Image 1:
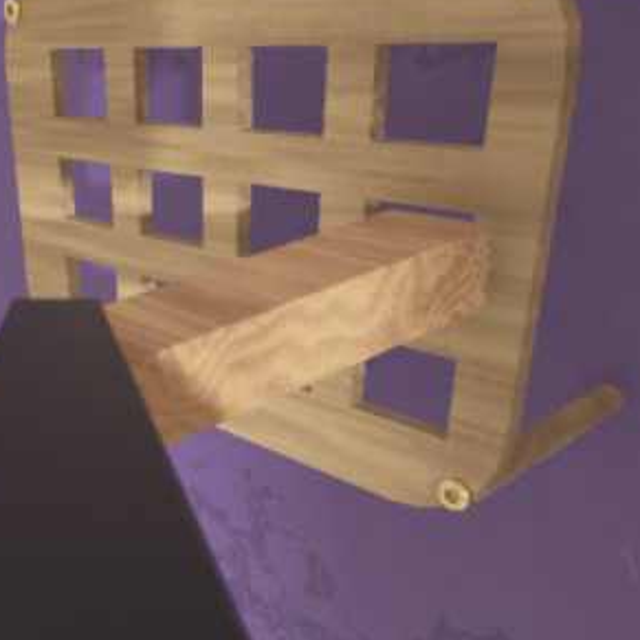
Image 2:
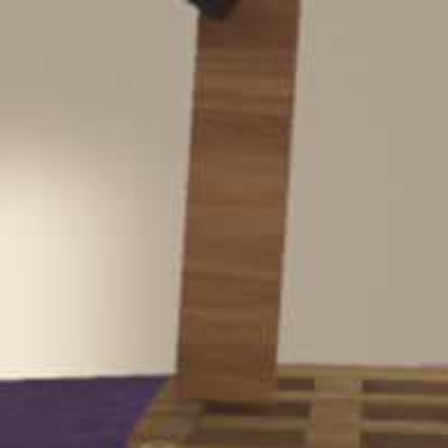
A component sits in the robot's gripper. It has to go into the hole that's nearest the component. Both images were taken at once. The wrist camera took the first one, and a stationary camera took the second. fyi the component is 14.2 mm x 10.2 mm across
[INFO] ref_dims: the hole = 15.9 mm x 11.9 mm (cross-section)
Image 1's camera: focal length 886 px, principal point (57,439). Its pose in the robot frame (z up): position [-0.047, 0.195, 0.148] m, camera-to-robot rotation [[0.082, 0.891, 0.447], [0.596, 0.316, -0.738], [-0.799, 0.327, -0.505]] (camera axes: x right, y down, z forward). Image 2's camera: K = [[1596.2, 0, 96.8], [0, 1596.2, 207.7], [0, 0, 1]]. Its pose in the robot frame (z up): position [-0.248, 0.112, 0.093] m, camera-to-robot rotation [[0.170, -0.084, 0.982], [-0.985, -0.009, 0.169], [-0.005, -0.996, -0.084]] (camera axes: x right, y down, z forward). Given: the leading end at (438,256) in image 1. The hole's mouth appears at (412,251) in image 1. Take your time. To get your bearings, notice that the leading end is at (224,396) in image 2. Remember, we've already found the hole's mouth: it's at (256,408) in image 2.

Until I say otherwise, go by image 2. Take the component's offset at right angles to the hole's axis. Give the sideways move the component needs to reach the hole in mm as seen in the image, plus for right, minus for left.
+5 mm
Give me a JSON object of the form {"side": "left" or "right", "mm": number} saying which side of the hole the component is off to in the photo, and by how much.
{"side": "left", "mm": 5}
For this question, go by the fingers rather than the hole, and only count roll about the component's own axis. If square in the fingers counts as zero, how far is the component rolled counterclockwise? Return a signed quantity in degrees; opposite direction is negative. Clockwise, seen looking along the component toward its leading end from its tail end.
7.5
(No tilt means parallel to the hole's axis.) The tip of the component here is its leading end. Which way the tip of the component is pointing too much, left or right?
It points too much to the left.
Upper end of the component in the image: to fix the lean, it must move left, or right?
left
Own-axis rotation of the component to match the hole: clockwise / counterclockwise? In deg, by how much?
counterclockwise, 0.3°
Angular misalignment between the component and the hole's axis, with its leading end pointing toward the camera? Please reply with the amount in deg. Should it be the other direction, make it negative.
1.6
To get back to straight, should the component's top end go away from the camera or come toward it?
Toward
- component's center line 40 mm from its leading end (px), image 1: (199,347)
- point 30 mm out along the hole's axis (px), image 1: (257,308)
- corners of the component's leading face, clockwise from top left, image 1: (394,208), (495,225), (484,307), (389,283)
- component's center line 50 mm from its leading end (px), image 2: (246,60)
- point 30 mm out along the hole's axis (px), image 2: (257,207)
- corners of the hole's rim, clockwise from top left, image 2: (207,398), (312,401), (309,418), (199,414)
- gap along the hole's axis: 0.002 m
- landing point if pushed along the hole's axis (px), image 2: (224,407)
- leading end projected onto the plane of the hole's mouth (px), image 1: (446,253)
